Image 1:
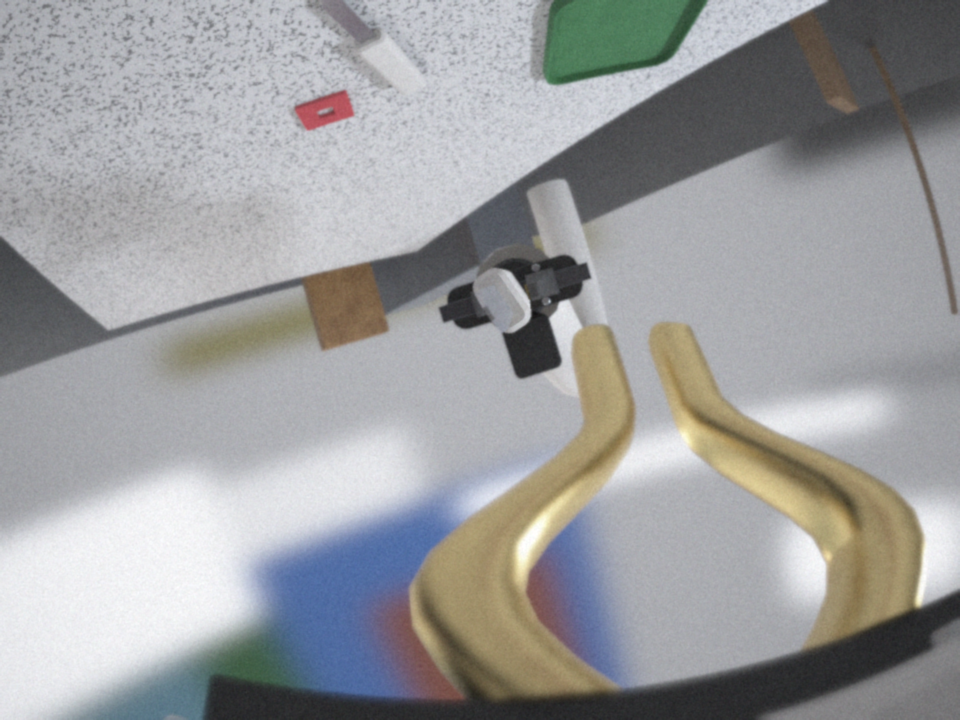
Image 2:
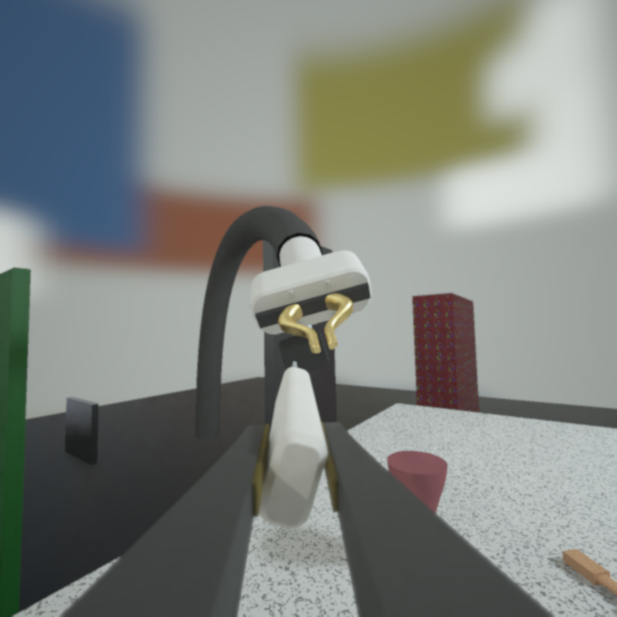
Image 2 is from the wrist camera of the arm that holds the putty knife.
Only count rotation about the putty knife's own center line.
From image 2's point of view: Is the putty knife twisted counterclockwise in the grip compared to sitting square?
No
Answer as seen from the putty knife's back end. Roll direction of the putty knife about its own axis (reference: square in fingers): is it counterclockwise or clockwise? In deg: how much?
Clockwise, 18 deg
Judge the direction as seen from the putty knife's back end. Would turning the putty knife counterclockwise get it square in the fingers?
Yes
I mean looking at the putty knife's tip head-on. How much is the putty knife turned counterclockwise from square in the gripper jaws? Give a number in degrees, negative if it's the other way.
+18
